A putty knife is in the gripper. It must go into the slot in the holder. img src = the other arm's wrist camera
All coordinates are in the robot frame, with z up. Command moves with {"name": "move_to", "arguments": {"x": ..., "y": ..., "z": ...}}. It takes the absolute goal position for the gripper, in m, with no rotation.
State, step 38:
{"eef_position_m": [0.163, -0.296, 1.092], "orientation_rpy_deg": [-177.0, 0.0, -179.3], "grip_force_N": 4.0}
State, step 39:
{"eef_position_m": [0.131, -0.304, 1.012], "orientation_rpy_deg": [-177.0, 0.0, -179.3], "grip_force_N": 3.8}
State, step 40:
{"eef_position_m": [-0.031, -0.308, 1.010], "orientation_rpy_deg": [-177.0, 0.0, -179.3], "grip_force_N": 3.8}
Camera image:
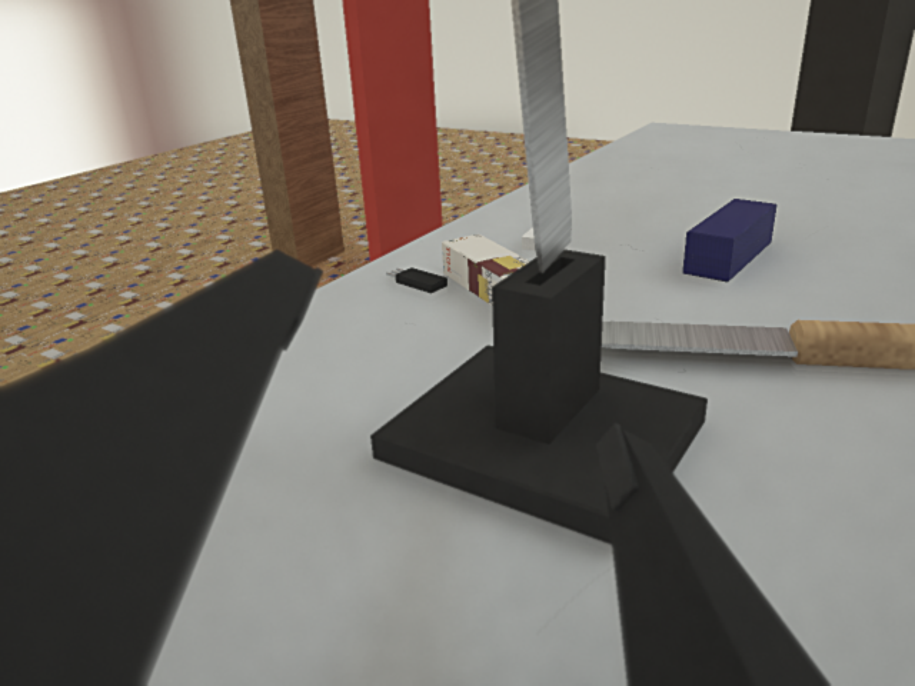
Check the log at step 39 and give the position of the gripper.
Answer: [0.131, -0.304, 1.012]
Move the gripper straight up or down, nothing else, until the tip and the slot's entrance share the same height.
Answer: {"name": "move_to", "arguments": {"x": -0.031, "y": -0.308, "z": 1.007}}
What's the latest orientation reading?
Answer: [-177.0, 0.0, -179.3]
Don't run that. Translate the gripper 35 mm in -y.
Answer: {"name": "move_to", "arguments": {"x": -0.031, "y": -0.343, "z": 1.010}}
